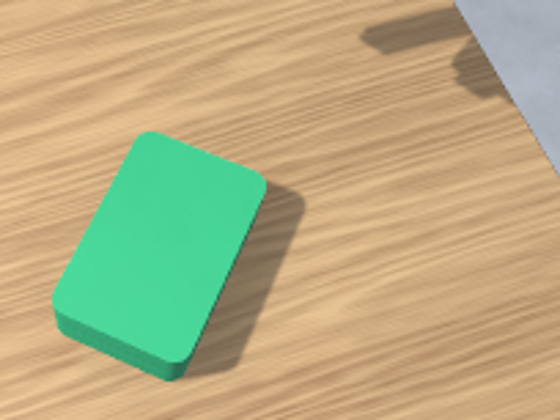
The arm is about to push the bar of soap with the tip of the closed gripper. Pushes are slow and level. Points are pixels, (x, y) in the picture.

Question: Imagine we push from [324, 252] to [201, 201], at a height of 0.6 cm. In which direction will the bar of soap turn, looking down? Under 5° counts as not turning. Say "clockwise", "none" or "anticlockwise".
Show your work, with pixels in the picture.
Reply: In the picture, it goes mostly left.
The center of mass is at [160, 254]. Projected to the push's height, it's at [159, 260].
The push's line passes above the center of mass.
Pushing left, above the center of mass, turns it counterclockwise.
Answer: anticlockwise
